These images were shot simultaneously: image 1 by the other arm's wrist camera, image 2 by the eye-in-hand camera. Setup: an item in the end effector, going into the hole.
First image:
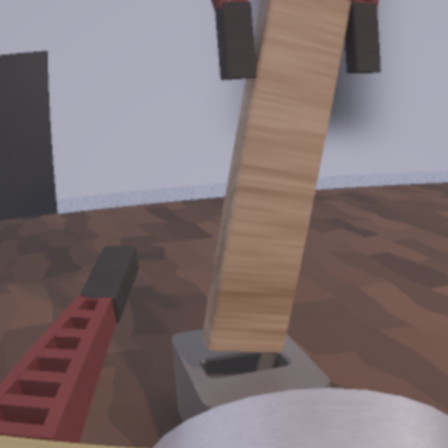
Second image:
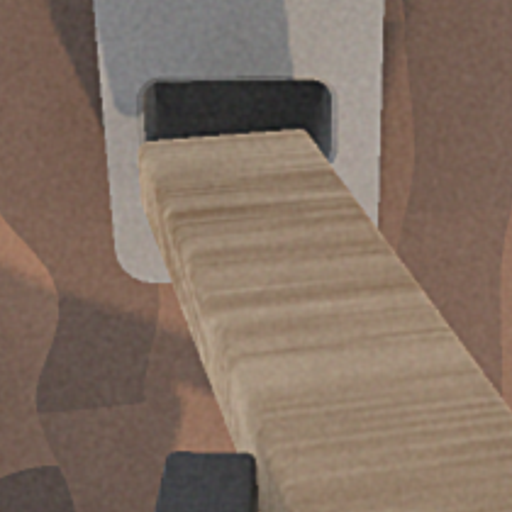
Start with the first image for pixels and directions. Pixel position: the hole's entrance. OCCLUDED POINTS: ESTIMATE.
(245, 362)

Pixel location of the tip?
(242, 344)

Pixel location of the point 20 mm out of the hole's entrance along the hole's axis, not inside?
(244, 312)

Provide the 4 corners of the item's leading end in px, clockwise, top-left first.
(200, 337), (272, 339), (284, 352), (208, 350)

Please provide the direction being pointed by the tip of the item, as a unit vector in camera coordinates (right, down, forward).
[-0.18, 0.95, 0.26]

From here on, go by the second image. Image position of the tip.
(225, 170)

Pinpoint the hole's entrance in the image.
(238, 126)

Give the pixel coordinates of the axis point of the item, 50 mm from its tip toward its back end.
(296, 299)

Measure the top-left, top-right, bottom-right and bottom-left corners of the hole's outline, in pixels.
(140, 83), (332, 81), (331, 167), (146, 170)

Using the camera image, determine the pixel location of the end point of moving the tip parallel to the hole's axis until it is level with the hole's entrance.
(225, 150)

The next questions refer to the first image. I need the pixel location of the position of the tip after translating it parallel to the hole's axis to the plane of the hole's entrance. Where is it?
(243, 368)

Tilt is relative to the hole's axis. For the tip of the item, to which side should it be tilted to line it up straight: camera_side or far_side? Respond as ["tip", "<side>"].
["tip", "far_side"]

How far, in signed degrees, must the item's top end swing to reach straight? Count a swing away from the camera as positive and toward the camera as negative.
-3°

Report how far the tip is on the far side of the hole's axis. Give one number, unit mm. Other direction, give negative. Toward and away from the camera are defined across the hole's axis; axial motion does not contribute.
-4

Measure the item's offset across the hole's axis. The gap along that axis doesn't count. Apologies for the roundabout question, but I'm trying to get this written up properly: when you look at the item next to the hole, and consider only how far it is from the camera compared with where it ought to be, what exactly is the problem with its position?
It's too close to the camera

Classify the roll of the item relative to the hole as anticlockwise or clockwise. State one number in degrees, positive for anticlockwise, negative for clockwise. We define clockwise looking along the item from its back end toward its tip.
0

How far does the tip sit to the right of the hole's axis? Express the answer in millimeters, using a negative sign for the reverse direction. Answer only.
-1

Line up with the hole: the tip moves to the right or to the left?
right

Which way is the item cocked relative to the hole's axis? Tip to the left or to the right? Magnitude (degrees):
left, 11 degrees

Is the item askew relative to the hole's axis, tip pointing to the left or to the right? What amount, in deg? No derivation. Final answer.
left, 11 degrees

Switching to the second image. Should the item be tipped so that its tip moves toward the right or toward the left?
Its tip should move toward the right.

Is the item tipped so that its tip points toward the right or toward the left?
Its tip points toward the left.
